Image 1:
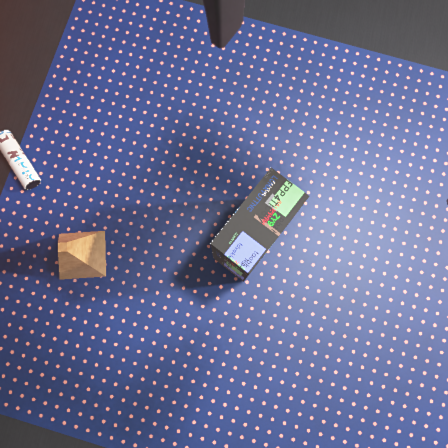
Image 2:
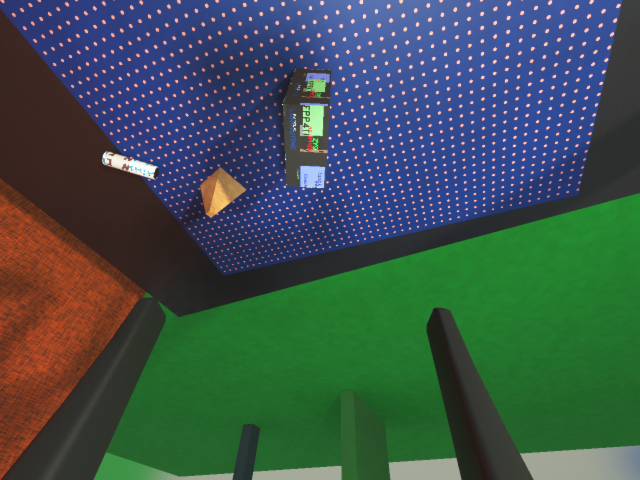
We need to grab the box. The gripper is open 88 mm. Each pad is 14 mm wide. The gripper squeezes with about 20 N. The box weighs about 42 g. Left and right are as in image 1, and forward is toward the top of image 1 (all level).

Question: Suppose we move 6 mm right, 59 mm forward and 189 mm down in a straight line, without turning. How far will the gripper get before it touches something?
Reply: All the way
